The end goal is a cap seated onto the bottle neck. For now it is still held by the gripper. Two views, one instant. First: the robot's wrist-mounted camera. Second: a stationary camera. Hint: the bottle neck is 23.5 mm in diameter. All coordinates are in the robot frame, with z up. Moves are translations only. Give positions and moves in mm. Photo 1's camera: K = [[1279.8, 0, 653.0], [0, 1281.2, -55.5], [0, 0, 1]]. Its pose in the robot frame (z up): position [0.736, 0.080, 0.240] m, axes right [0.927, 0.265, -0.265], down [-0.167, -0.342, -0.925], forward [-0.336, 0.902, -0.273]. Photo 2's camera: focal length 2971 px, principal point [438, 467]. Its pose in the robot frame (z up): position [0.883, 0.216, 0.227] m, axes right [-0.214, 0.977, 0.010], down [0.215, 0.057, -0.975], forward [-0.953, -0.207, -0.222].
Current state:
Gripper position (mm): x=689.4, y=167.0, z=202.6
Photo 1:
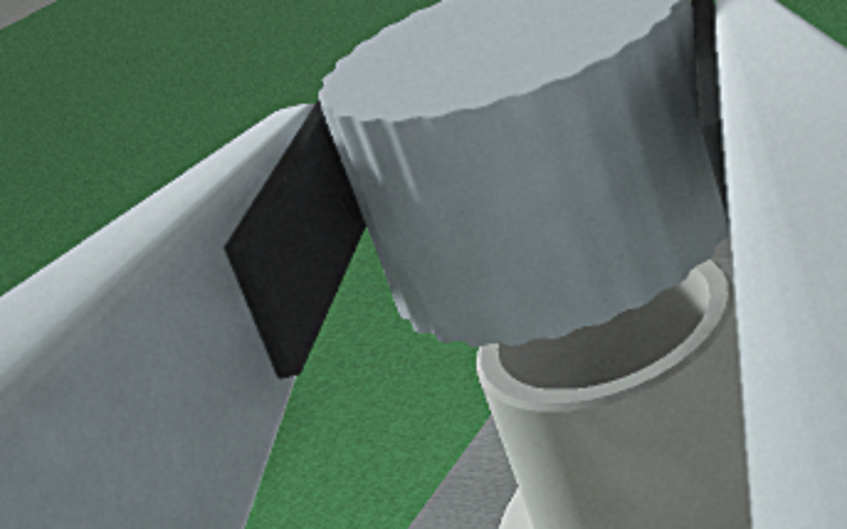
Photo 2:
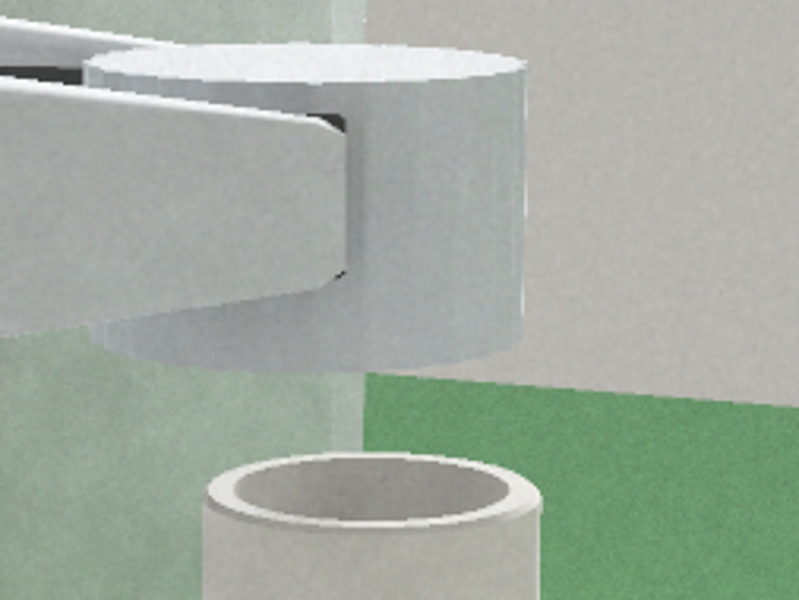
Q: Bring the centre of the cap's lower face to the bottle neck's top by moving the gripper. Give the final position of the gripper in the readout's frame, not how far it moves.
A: x=687.8, y=171.2, z=191.6
